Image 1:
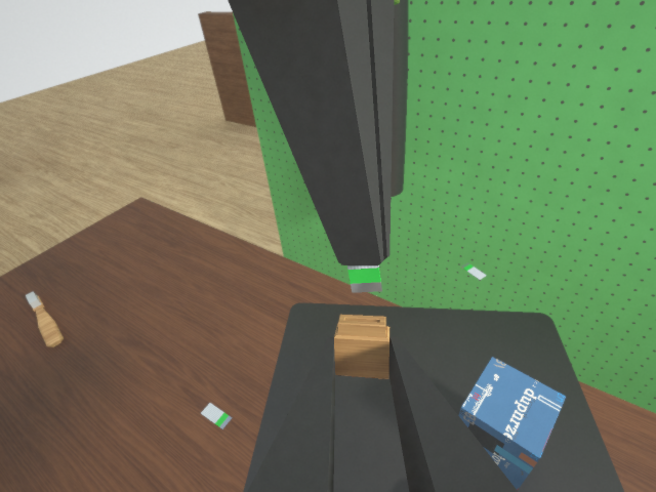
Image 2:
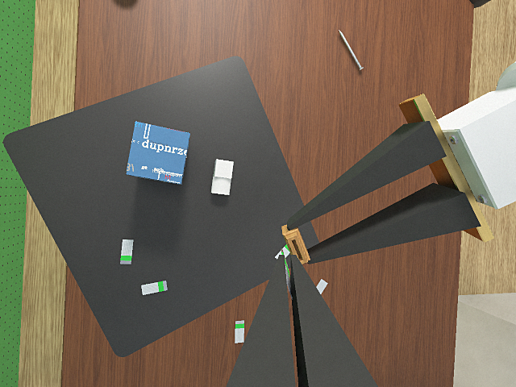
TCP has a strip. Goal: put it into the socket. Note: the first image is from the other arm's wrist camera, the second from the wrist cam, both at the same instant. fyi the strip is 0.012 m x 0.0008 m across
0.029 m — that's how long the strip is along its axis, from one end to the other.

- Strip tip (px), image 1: (367, 291)
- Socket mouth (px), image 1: (362, 319)
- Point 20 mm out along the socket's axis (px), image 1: (361, 271)
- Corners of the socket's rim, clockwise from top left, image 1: (345, 317), (379, 319), (379, 321), (344, 319)
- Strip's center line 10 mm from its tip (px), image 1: (363, 268)
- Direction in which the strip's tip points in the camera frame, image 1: [0.18, 0.93, 0.32]
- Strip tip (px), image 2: (284, 258)
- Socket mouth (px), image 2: (297, 250)
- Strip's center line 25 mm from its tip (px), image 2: (288, 285)
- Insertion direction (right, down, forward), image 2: [0.05, -0.16, 0.99]
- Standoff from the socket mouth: 8.0 mm
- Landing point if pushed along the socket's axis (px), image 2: (284, 252)
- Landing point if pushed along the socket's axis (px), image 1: (367, 309)

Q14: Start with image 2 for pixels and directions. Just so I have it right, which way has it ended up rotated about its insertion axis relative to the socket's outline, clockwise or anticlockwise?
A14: Clockwise

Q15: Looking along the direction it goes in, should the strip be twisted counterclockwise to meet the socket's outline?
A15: Yes.

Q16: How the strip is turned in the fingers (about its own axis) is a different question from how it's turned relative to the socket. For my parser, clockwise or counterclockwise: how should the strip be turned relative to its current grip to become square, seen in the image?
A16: clockwise

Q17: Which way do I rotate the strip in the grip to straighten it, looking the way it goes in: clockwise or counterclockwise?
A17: clockwise

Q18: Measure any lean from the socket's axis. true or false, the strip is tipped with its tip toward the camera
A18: true

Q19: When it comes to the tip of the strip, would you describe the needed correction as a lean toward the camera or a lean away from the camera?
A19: Away

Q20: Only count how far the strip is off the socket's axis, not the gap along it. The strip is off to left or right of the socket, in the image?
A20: Left

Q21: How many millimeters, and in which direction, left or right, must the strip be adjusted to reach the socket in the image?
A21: 7.7 mm, right

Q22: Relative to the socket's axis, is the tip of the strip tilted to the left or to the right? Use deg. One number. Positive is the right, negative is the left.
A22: -1
